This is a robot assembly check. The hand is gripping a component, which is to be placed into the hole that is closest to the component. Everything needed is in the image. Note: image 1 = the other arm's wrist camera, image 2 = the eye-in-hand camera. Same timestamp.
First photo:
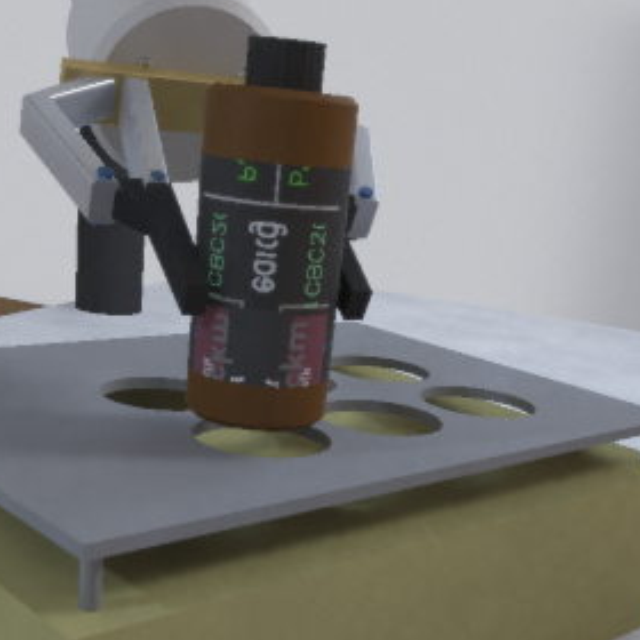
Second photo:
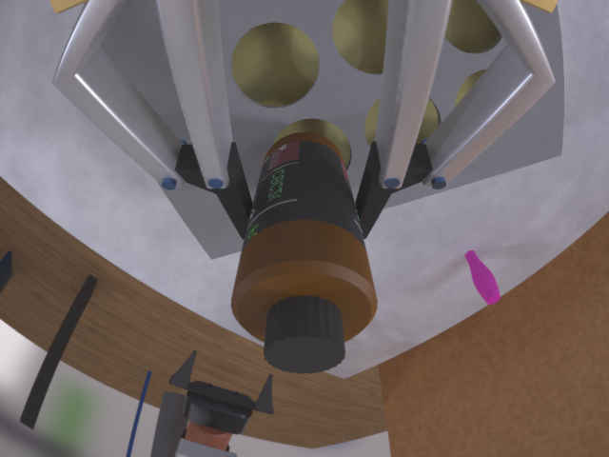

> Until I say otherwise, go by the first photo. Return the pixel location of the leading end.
[254, 412]
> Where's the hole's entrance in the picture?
[261, 435]
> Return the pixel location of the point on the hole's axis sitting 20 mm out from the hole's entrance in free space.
[267, 369]
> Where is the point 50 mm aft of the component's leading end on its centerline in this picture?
[270, 237]
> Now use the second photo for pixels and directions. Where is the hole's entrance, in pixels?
[311, 156]
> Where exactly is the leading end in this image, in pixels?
[303, 168]
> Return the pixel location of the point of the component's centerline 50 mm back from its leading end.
[304, 231]
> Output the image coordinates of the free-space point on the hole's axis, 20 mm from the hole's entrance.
[312, 174]
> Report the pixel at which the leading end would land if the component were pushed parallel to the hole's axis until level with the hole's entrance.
[303, 162]
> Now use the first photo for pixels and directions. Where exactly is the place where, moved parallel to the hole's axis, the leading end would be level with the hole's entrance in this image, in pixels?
[252, 438]
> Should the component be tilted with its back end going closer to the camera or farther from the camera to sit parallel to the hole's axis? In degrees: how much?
0°
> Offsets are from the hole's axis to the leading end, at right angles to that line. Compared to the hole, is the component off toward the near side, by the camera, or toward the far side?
Toward the near side, 4.3 mm.
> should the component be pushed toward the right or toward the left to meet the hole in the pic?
toward the right
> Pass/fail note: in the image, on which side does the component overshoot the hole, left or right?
Left
